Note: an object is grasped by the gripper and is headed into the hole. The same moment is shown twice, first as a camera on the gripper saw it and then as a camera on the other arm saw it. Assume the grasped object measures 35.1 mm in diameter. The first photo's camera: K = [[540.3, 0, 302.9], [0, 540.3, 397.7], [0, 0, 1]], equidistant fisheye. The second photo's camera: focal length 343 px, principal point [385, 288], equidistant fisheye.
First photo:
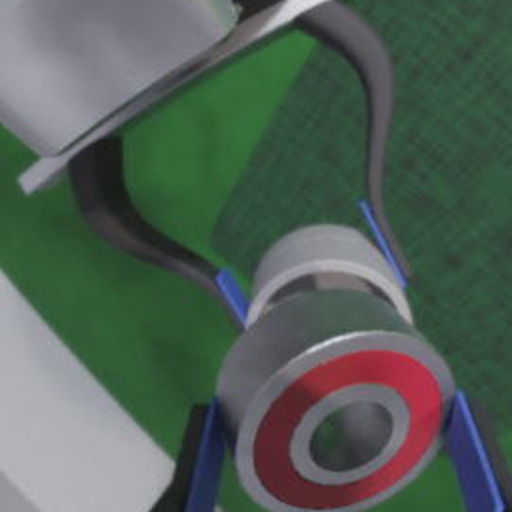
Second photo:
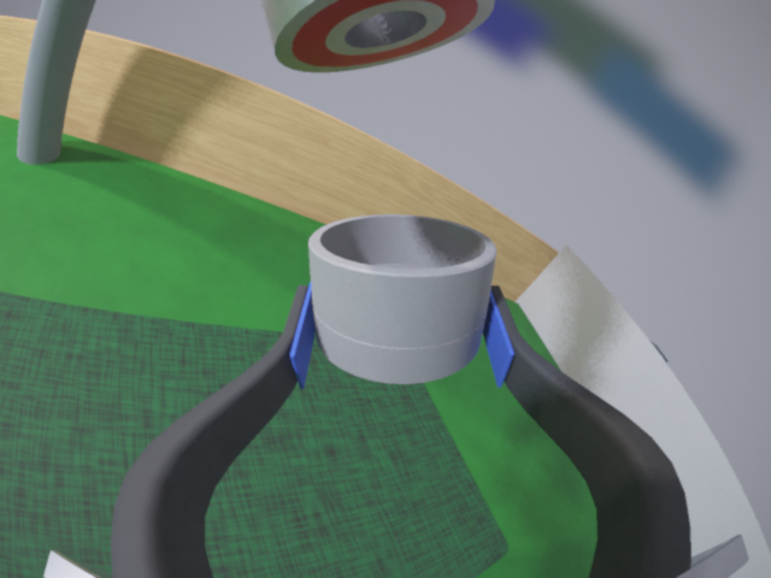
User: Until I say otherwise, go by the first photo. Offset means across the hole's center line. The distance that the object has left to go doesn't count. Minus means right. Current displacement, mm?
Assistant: 2.0 mm

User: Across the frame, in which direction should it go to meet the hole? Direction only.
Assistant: right

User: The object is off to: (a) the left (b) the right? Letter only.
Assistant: a

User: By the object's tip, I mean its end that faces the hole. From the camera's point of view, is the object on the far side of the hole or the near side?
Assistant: The near side

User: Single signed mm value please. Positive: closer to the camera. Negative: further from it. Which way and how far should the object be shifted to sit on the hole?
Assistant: -15.5

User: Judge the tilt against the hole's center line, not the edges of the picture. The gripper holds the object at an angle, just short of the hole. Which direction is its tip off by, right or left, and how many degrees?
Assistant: Left, 18 degrees

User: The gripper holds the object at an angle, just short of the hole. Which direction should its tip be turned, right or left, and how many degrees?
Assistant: Right, 18 degrees
